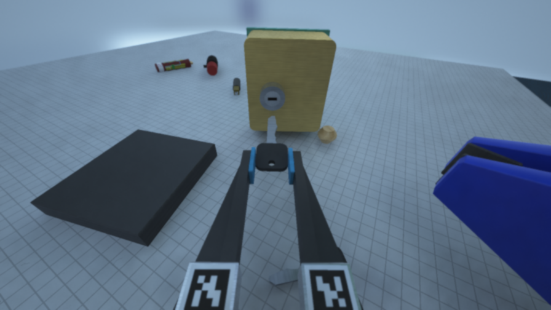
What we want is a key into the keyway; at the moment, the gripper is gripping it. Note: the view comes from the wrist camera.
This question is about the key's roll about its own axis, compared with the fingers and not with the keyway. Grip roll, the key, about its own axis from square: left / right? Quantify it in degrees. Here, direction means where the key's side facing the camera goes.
Can't tell exactly from this view: somewhere between 13° left and 16° right. A closer look or another angle would help.
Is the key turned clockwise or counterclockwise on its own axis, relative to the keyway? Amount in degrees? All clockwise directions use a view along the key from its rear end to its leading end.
Unclear from this view: somewhere between 14° clockwise and 15° counterclockwise. I'd look again from closer, or from another side.
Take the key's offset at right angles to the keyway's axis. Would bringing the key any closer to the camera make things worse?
No
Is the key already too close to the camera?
No
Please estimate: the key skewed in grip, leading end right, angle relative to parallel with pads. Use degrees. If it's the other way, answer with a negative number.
1
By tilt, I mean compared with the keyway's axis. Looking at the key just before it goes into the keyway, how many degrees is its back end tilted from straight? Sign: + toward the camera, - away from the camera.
-11°
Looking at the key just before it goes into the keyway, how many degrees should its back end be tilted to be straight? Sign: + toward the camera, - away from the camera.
+11°
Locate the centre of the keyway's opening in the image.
(272, 99)
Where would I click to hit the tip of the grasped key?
(273, 117)
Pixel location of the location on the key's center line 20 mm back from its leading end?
(272, 137)
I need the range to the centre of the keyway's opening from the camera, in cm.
16.8 cm
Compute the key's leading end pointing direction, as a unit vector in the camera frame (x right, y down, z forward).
[0.02, -0.78, 0.62]
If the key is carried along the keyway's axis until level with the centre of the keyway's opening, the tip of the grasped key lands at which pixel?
(273, 100)
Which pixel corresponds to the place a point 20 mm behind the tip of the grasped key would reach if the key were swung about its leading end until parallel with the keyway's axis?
(273, 132)
